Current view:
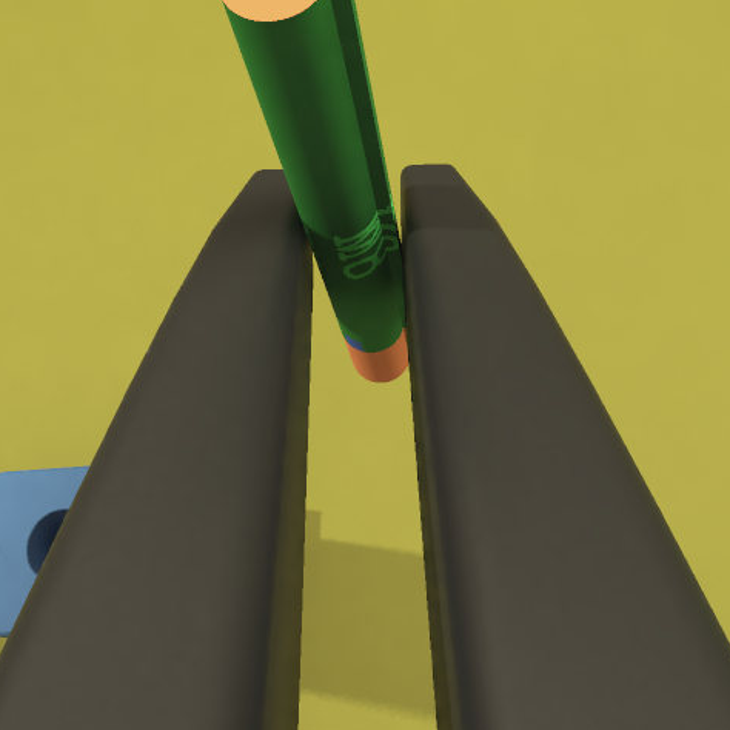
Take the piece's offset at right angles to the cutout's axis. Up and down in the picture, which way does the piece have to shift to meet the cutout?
Down

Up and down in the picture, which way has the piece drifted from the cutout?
Up

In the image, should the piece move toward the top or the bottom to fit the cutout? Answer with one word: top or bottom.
bottom

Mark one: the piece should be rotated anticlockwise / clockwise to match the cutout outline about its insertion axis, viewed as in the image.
anticlockwise

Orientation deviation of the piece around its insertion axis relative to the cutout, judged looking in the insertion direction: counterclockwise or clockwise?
clockwise

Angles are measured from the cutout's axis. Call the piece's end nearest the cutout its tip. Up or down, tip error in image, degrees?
Down 4°

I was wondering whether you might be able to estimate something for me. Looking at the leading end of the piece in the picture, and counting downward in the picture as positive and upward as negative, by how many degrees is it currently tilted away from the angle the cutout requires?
+4°

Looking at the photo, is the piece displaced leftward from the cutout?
No

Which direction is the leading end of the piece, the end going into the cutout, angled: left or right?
right

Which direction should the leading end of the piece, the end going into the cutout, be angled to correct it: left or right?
left

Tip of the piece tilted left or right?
Right
